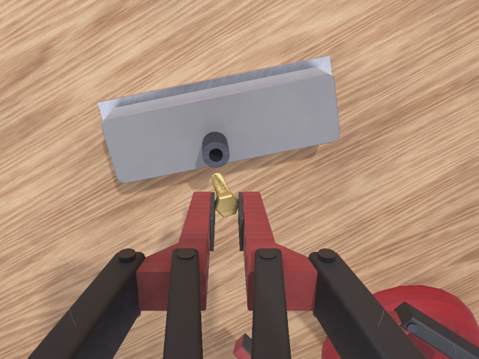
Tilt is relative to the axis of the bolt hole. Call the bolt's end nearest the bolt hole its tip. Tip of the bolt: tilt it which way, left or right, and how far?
6° to the right
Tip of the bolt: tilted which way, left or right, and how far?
6° to the left
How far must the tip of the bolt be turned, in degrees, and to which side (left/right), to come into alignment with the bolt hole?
6 degrees, right
